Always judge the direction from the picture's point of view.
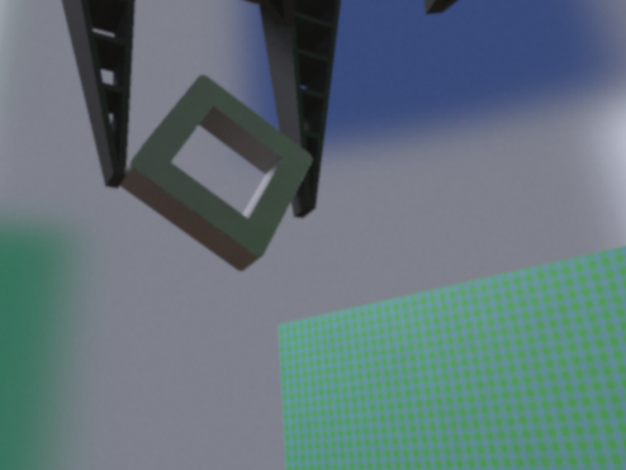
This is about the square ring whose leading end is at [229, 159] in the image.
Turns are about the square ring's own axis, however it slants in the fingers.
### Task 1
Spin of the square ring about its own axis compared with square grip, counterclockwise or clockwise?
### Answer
Clockwise
